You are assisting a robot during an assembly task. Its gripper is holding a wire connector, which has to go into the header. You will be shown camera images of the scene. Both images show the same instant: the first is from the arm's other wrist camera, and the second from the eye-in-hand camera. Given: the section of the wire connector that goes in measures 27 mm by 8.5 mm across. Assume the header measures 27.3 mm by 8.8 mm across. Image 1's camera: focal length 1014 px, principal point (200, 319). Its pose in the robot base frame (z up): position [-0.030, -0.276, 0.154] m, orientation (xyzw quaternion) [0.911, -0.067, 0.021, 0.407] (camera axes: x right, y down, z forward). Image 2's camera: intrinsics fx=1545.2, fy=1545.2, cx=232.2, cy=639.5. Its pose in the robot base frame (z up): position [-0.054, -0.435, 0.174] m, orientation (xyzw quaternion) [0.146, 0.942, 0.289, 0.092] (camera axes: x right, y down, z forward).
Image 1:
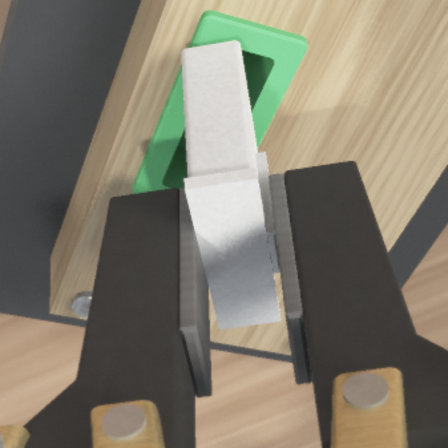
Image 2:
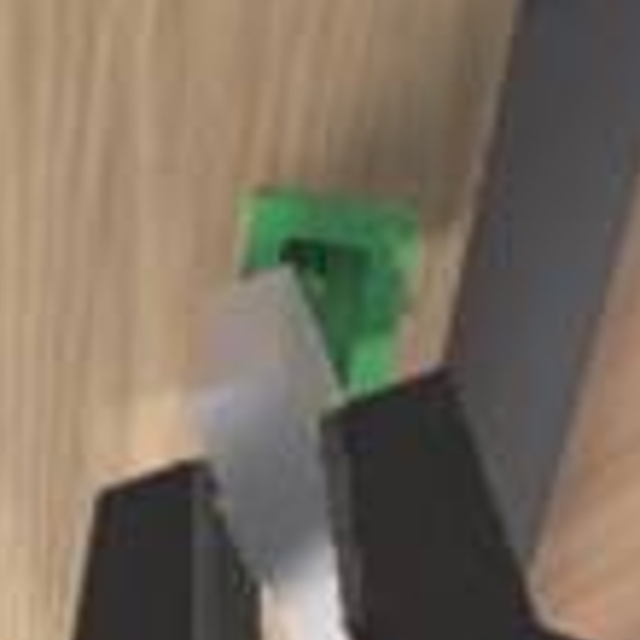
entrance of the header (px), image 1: (215, 125)
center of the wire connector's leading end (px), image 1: (223, 116)
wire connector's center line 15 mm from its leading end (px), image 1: (229, 185)
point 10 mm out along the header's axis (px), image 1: (222, 167)
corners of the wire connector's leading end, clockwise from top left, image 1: (180, 48), (239, 38), (261, 176), (209, 184)
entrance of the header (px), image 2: (306, 369)
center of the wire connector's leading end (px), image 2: (300, 396)
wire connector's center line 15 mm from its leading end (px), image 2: (297, 457)
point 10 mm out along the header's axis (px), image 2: (301, 414)
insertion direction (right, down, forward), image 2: [0.09, -0.57, 0.82]
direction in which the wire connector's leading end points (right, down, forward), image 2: [0.06, -0.52, 0.86]
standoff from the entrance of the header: 1.0 mm
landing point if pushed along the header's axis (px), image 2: (300, 392)
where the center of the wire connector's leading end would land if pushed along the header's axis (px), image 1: (222, 112)

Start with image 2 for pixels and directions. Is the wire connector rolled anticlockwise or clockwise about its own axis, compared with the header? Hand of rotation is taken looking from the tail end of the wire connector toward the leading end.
anticlockwise

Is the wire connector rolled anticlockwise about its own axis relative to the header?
yes

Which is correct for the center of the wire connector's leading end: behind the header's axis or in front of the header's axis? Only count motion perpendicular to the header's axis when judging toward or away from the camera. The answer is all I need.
behind

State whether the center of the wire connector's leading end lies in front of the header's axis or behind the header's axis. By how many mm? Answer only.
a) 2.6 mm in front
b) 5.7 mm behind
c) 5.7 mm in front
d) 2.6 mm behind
d

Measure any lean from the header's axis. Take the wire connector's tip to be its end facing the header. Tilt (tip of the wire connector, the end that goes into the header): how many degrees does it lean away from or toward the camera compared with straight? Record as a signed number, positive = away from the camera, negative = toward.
4°

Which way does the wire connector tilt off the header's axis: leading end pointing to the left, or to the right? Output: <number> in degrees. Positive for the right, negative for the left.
-2
